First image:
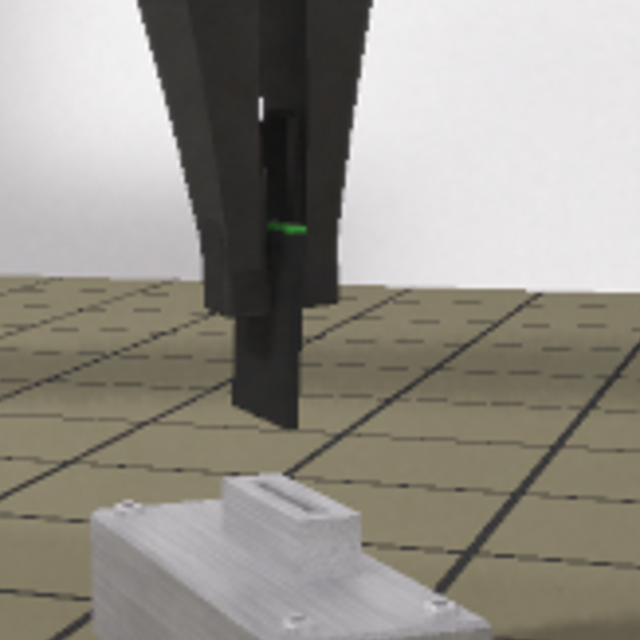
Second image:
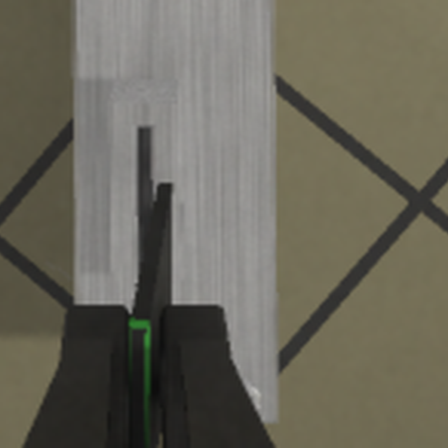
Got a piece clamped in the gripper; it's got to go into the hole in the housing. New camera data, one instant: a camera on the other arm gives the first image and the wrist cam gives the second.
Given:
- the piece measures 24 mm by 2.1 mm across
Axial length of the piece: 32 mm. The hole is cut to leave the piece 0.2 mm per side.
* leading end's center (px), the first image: (263, 417)
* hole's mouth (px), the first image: (288, 495)
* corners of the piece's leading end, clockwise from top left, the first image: (231, 406), (243, 405), (298, 430), (285, 430)
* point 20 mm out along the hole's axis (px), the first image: (289, 375)
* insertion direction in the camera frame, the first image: [0.02, 0.98, 0.21]
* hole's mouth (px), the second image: (144, 205)
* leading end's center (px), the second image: (164, 265)
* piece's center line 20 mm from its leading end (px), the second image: (149, 359)
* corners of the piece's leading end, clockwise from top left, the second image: (157, 181), (172, 182), (171, 348), (156, 347)
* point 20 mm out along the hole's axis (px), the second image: (134, 280)
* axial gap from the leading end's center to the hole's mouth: 13.0 mm
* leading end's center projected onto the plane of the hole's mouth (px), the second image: (168, 217)
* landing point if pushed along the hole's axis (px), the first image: (263, 495)
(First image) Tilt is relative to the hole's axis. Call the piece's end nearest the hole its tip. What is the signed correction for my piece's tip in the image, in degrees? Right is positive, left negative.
2°
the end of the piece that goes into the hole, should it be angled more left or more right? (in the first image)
right
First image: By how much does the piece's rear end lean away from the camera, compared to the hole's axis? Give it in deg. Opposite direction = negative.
1
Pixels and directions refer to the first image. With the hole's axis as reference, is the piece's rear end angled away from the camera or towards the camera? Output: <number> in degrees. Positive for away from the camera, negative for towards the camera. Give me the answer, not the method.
1
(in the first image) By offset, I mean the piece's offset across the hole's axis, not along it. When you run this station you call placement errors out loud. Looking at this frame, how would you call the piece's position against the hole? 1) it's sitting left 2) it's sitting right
1
